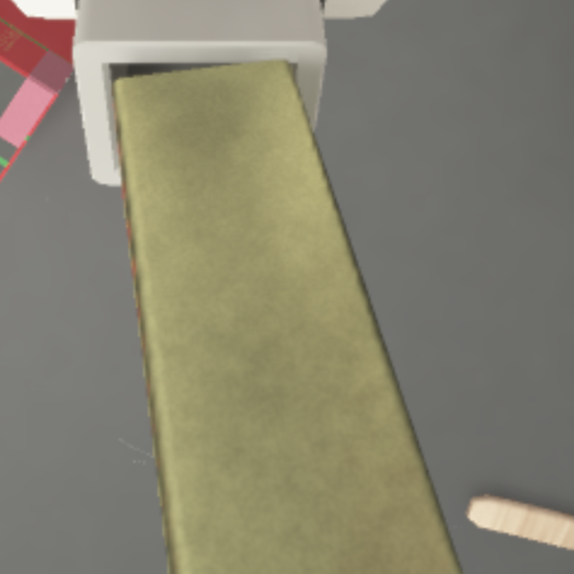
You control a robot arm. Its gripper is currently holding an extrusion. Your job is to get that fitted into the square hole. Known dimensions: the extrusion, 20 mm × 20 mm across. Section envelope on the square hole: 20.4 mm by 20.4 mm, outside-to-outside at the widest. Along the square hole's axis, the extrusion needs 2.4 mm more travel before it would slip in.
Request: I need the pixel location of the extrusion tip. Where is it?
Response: (202, 128)
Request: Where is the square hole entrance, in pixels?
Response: (199, 121)
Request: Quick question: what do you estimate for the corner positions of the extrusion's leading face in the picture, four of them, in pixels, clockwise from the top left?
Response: (110, 79), (291, 57), (281, 170), (122, 192)
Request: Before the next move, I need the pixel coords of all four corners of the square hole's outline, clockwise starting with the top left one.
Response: (108, 66), (291, 66), (279, 169), (120, 169)
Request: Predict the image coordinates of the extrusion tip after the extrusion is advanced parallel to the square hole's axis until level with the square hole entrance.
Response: (202, 111)
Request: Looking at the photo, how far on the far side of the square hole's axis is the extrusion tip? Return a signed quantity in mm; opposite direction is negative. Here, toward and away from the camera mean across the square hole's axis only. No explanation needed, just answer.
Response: -2.0
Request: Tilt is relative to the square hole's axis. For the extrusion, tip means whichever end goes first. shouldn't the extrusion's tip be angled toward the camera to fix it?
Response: yes
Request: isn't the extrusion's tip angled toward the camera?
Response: no
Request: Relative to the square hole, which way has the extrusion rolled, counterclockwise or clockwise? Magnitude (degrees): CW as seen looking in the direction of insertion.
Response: 0 degrees
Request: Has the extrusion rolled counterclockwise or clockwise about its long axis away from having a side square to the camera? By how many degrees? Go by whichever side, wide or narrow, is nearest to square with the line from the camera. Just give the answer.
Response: clockwise, 8 degrees
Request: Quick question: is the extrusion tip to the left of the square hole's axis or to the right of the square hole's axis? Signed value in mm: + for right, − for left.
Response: 0.3
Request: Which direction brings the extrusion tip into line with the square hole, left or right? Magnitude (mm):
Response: left, 0.3 mm
